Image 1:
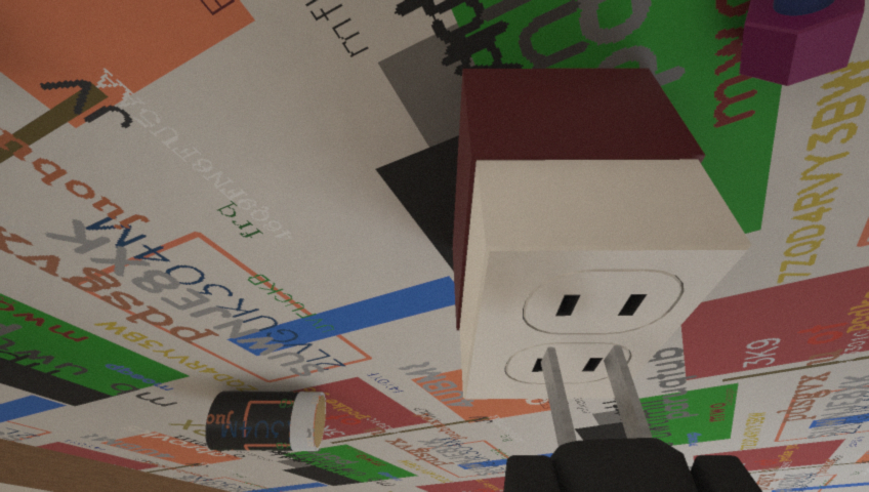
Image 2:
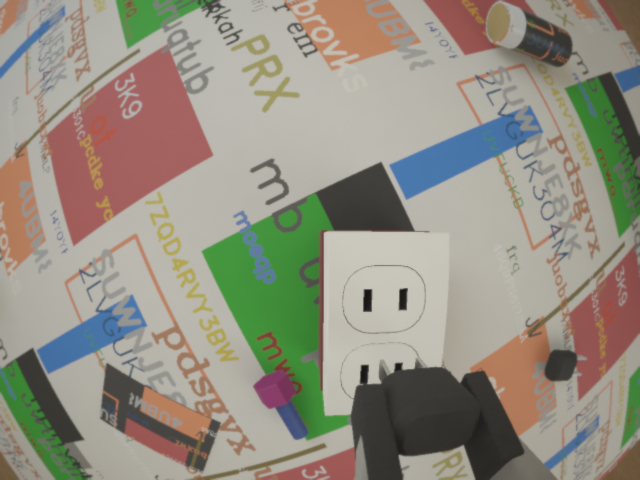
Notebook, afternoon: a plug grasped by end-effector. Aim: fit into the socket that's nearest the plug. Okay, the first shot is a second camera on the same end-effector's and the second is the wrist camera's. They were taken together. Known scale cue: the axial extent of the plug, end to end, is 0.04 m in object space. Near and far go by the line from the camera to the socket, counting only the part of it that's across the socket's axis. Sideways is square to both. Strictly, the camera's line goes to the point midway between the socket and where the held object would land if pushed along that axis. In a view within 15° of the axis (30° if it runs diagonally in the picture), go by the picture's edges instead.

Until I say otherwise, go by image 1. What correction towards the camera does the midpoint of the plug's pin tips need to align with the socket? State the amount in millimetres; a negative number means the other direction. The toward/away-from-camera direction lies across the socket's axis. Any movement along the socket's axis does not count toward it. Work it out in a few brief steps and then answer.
Image 1: tip at x=579, y=352, socket at x=599, y=305
Image 2: tip at x=398, y=366, socket at x=381, y=373
Let g be the gap along the axis, d the offset away from image 1's camera, and s the offset to the right in image 1
s ≈ -6.0 mm
In image 1 it looks 8.0 mm out along the axis: 0.87 g + 0.49 d + 0.02 s = 8.0
In image 2 it looks 0.8 mm out along the axis: 0.48 g - 0.87 d - 0.09 s = 0.8
Solving: g = 7.2 mm, d = 3.7 mm
Answer: 3.7
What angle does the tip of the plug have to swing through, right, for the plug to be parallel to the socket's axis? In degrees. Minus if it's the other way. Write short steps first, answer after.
Tip at x=579, y=352
20 mm back along its center line: x=609, y=464
If it were straight, that would be at x=606, y=464
The difference has a component of 3.0 px right
At about 6.28 px/mm, that's 3.0 / 6.28 = 0.5 mm
Its tail end leans asin(0.5 / 20) = 1° that way, so its tip points left
Answer: 1
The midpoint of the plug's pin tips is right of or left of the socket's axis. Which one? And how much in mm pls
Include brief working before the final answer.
Tip at x=579, y=352, socket at x=599, y=305
Gap along the axis ≈ 7.2 mm
Pushed straight in, it lands at x=571, y=320
Its miss has a component of 31.0 px left
Scale that way ≈ 5.17 px/mm
Offset = 31.0 / 5.17 = 6.0 mm
Answer: 6.0 mm left
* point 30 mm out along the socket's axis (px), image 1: x=650, y=474
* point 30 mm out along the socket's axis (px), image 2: x=404, y=417
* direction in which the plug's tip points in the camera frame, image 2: [0.03, -0.02, 1.00]
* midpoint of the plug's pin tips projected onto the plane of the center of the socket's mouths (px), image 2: x=393, y=358
